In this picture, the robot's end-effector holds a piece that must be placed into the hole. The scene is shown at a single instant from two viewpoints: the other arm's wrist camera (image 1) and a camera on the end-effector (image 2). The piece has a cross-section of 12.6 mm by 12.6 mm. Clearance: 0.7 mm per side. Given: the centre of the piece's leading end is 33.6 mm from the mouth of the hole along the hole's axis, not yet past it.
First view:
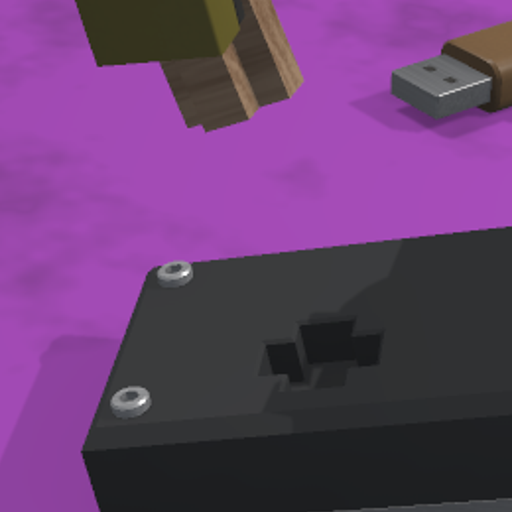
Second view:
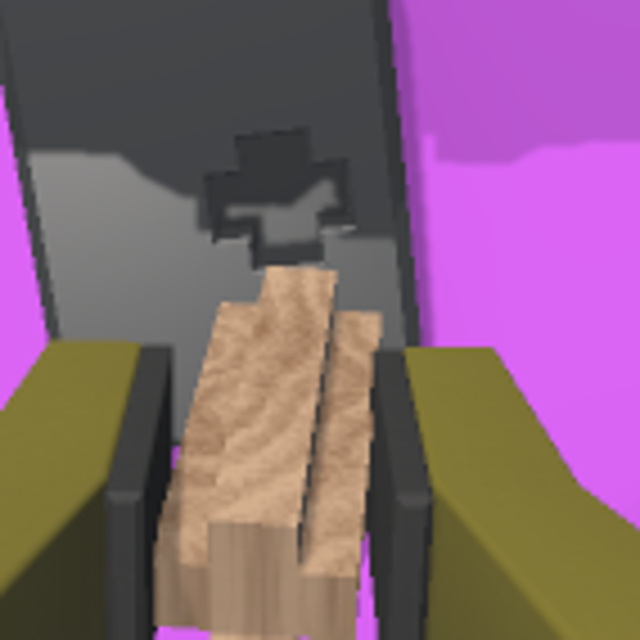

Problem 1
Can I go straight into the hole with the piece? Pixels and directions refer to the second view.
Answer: Not yet. Tilt the piece's tail end 6.4 degrees to the right and 12.0 degrees toward the viewer, pivoting on its tip. Turn it 8.0 degrees anticlockwise, as seen from its tail end. Move the piece 1.7 mm to the left and 0.9 mm toward the viewer. Then guide it straight in.
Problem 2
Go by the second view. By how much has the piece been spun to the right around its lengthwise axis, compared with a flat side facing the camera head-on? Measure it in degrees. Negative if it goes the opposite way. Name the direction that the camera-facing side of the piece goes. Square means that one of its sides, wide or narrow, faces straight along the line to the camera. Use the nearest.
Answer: -7.5
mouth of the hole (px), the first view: (319,352)
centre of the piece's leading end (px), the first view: (245,104)
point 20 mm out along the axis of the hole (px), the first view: (283,204)
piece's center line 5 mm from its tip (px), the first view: (228,63)
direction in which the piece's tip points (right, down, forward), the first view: [0.39, 0.89, 0.24]
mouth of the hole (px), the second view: (280,202)
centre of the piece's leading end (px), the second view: (300,336)
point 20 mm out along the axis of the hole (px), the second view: (279,267)
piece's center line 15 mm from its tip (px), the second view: (278,458)
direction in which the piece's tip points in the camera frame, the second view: [0.08, -0.48, 0.87]
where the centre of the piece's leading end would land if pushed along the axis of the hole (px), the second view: (297,211)
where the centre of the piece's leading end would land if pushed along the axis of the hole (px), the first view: (308,360)
